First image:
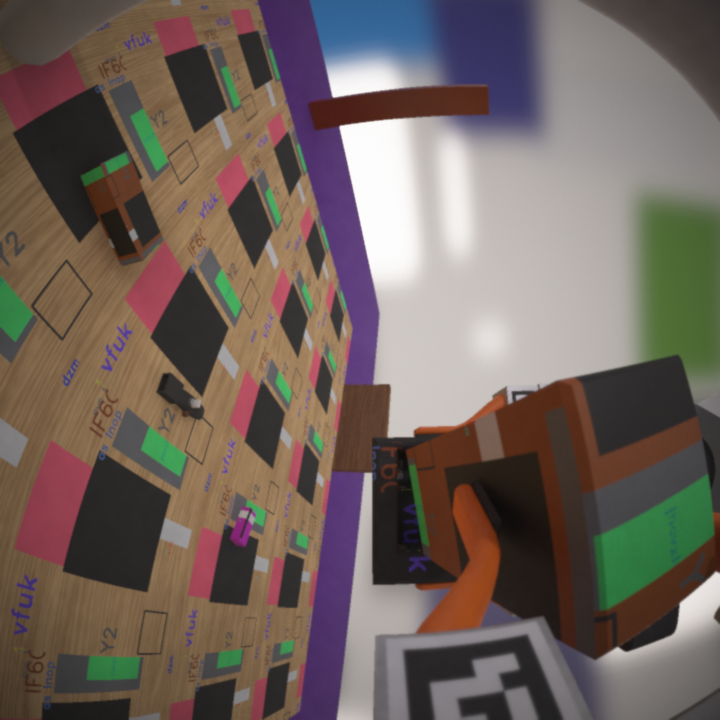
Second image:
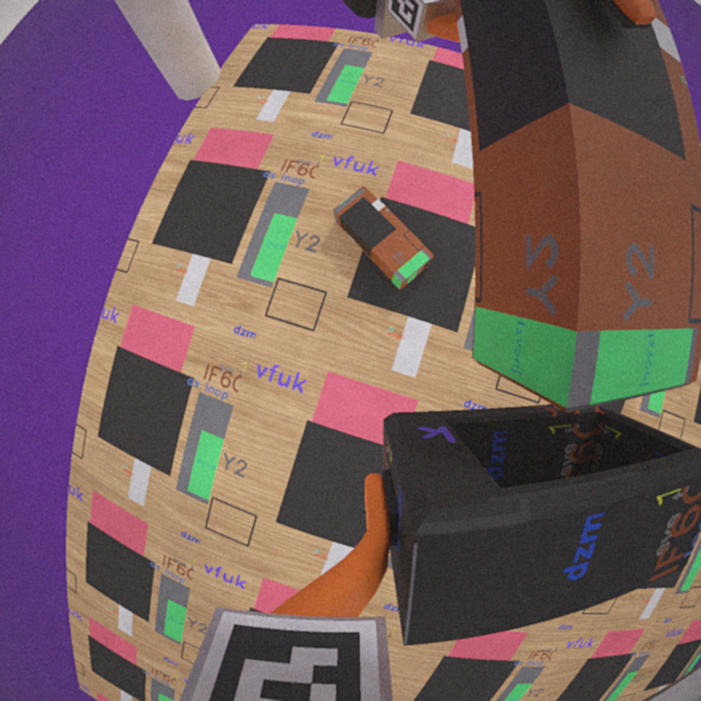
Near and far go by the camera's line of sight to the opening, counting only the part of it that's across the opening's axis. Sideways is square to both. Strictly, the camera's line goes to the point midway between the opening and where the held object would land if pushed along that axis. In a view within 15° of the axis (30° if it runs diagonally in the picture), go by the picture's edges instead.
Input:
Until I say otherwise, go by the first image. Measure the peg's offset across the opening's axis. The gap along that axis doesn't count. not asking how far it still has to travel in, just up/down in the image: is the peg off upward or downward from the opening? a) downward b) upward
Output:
b
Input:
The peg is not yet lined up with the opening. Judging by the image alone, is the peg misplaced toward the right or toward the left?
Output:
Toward the right
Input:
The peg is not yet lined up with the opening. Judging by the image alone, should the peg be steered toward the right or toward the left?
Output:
Toward the left
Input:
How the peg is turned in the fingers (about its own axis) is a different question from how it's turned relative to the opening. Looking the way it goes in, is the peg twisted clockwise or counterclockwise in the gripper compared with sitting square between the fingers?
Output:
It's twisted counterclockwise in the gripper.
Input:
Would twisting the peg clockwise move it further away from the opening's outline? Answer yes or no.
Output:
No
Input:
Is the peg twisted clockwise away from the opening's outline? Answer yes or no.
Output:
No
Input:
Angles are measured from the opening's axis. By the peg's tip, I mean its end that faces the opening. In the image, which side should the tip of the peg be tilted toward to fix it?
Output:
Right
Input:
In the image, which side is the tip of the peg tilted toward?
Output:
Left
